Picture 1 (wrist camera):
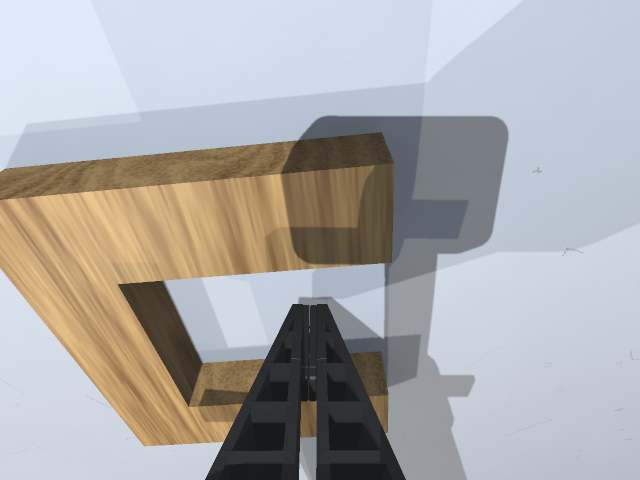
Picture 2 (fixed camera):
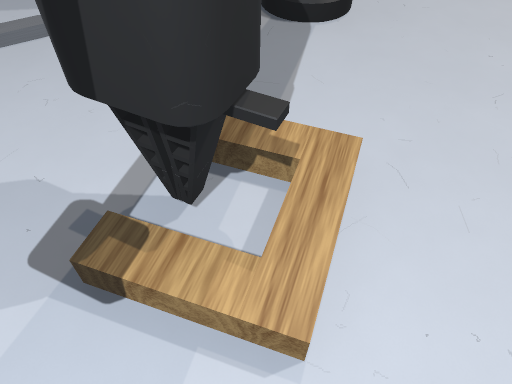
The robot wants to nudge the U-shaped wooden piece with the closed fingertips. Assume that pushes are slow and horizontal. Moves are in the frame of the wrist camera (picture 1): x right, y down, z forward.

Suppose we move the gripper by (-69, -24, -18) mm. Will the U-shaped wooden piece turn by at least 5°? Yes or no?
Yes
